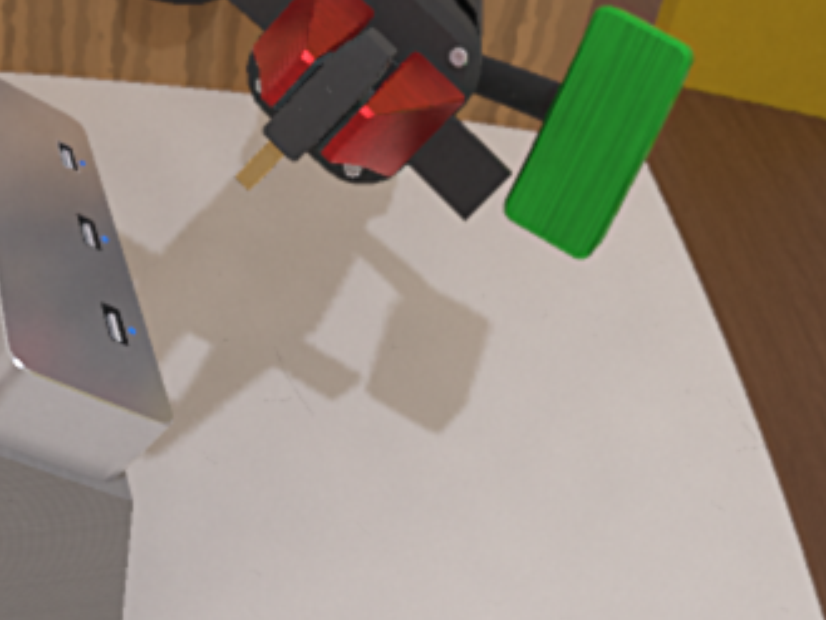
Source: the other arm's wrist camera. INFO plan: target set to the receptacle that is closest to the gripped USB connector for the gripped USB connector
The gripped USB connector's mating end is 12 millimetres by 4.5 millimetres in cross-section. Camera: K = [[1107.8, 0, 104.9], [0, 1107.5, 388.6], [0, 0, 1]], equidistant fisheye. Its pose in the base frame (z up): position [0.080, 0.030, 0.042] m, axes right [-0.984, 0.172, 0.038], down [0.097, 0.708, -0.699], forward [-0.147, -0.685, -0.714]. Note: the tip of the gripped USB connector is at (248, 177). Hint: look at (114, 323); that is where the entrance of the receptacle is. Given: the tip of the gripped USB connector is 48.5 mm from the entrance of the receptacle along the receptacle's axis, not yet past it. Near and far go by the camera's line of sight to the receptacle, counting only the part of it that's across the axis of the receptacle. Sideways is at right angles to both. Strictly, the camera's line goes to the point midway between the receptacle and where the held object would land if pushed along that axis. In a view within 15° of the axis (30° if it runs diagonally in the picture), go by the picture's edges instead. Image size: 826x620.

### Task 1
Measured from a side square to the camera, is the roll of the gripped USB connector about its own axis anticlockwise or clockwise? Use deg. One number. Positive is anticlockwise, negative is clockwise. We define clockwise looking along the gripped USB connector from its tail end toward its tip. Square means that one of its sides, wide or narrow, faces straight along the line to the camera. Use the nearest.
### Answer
-1
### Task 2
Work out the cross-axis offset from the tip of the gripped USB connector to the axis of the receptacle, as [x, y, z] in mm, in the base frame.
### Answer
[0.4, 0.8, 0.3]
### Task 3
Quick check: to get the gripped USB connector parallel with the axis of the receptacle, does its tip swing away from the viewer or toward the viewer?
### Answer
Toward
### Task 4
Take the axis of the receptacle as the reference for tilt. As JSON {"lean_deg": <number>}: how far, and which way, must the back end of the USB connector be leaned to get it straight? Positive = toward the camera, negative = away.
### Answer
{"lean_deg": -3}
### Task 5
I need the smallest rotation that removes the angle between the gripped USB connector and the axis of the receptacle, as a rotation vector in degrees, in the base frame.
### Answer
[3, -1, 2]
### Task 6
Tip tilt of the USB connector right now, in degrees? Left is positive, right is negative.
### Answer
+2°
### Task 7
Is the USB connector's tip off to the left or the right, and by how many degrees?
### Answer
The left, 2°
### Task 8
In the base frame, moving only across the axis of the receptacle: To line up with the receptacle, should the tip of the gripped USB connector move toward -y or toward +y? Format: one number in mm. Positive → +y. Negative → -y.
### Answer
0.8
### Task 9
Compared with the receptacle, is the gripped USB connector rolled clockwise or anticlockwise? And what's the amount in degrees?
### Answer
Clockwise, 37°
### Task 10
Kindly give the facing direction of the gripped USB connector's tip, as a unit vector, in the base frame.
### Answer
[0.56, -0.06, -0.82]
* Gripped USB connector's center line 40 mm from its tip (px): (372, 50)
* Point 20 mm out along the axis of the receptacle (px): (167, 266)
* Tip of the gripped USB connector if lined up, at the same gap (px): (247, 178)
